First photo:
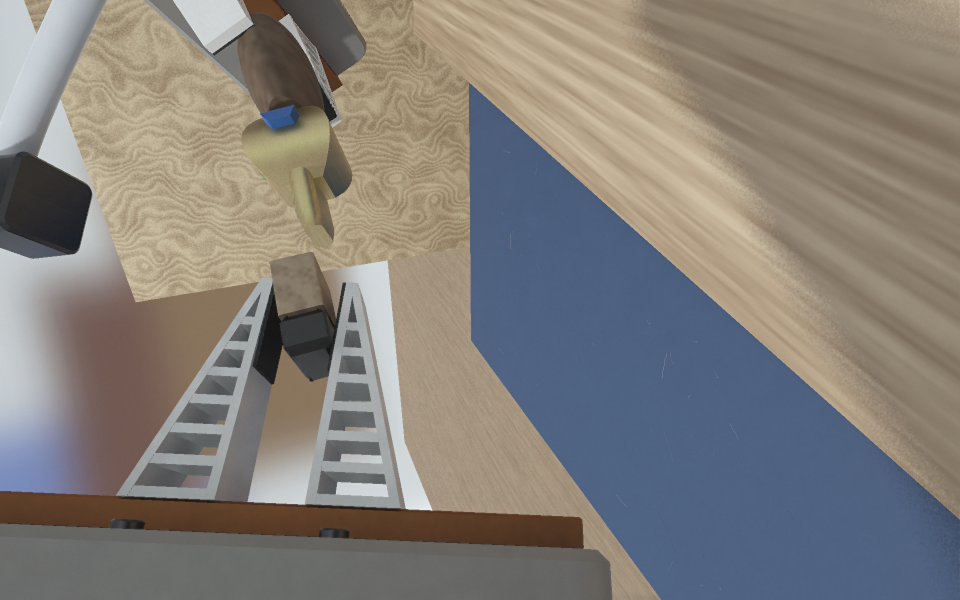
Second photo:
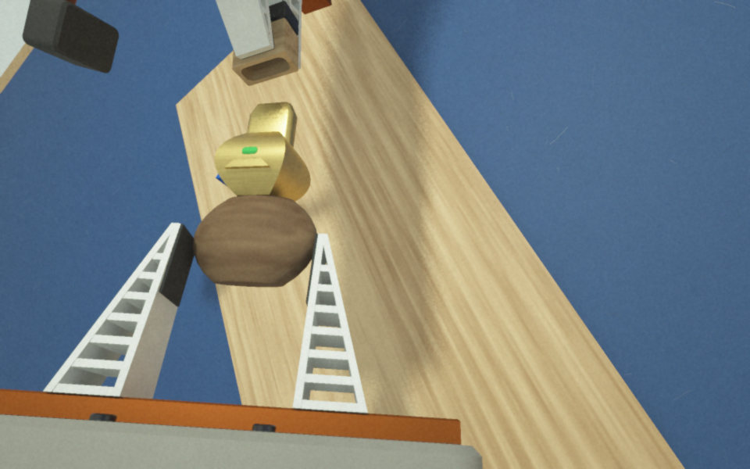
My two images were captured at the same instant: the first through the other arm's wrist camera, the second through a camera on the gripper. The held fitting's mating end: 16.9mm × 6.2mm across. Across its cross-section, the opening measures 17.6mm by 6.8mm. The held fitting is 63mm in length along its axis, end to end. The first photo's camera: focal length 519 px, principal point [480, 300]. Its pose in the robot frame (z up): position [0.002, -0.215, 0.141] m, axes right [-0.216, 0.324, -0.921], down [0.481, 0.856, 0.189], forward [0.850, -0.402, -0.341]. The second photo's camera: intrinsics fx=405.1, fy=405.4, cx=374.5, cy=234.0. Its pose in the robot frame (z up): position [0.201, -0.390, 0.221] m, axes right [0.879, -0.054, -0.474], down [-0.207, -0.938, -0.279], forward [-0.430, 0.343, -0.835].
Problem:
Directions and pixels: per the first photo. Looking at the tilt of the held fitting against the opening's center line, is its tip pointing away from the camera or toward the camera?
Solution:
away

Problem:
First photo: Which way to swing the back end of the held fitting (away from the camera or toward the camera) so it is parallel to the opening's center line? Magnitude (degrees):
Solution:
7.9° away

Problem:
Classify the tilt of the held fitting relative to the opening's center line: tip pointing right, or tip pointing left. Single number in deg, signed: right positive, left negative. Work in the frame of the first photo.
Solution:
0.8

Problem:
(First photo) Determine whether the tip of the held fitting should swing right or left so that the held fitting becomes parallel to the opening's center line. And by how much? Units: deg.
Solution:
0.8° left

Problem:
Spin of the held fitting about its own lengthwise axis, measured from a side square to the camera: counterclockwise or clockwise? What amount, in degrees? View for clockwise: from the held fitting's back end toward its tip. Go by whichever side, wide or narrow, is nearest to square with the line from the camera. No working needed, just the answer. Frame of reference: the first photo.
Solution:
11.6° clockwise

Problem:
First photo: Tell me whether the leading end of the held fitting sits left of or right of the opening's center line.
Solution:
right

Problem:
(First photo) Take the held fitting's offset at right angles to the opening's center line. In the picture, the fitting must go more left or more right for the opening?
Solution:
More left

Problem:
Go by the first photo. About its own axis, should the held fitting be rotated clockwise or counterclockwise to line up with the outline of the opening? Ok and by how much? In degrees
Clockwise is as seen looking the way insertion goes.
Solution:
6.5° counterclockwise

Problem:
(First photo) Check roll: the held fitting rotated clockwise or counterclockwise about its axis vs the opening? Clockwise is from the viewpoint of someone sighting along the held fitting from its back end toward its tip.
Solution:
clockwise

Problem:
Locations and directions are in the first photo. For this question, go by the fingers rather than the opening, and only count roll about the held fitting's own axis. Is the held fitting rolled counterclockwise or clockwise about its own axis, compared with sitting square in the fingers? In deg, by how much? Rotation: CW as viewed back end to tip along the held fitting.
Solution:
13.9° counterclockwise

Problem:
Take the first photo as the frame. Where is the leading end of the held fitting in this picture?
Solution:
[319, 236]

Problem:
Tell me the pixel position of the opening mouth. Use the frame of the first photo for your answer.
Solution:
[302, 277]

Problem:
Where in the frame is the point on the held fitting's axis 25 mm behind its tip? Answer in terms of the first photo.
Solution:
[300, 156]

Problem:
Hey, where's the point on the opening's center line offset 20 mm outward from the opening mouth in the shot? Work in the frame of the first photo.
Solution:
[289, 214]

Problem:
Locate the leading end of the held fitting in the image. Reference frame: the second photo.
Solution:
[275, 106]

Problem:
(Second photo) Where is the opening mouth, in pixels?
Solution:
[265, 69]

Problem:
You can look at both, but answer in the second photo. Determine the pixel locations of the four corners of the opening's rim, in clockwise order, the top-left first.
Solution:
[238, 70], [282, 55], [292, 69], [249, 82]

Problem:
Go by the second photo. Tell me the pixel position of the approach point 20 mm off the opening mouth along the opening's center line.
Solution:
[264, 118]

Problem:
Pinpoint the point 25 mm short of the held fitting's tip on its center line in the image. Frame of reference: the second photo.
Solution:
[265, 171]

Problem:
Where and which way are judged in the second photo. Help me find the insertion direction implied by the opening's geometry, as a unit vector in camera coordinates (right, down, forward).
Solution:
[-0.06, -0.94, 0.32]

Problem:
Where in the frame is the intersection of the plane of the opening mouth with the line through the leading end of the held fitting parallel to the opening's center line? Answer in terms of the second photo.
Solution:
[275, 80]

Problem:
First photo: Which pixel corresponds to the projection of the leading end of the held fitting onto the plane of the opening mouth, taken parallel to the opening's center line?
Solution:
[327, 272]

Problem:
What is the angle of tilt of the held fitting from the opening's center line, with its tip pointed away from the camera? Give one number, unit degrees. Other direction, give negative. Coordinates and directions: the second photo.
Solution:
-4.5

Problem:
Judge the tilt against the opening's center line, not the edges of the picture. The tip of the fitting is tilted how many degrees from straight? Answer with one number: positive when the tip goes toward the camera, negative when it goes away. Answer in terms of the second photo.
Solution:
+4.5°
